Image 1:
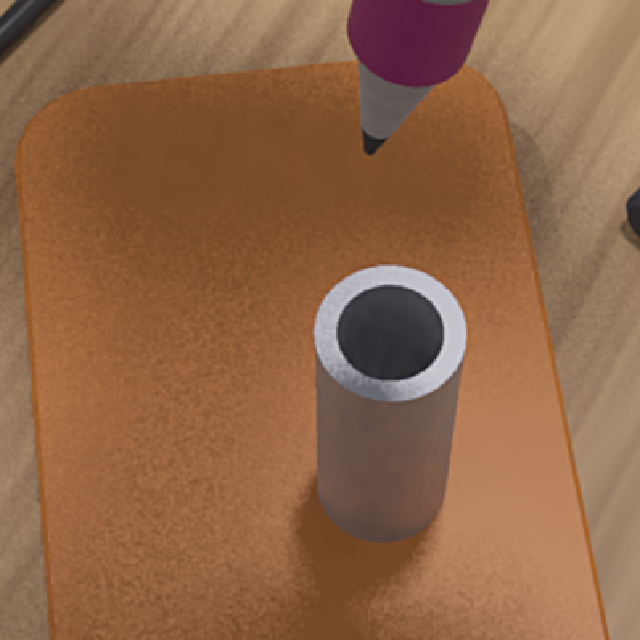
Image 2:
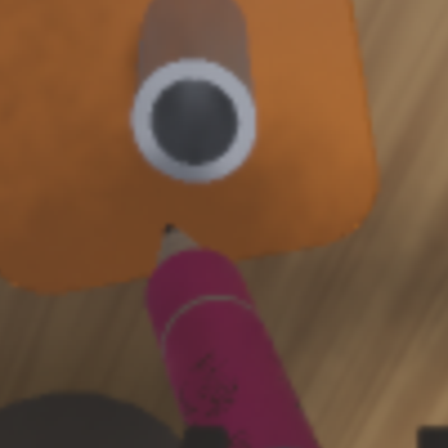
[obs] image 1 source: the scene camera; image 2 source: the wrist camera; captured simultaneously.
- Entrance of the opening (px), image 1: [390, 332]
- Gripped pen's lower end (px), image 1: [369, 150]
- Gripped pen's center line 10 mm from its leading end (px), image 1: [390, 89]
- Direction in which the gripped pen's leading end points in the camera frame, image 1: [-0.20, 0.40, 0.89]
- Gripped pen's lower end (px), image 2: [169, 228]
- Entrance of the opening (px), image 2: [194, 122]
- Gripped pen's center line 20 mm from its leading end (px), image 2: [198, 303]
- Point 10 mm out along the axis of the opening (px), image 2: [194, 148]
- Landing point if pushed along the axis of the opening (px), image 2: [173, 123]
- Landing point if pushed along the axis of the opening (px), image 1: [363, 332]
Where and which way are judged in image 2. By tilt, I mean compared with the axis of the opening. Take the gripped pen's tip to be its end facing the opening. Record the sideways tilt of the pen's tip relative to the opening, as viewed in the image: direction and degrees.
Left, 9°
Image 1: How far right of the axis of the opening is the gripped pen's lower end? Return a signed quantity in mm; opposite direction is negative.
-3
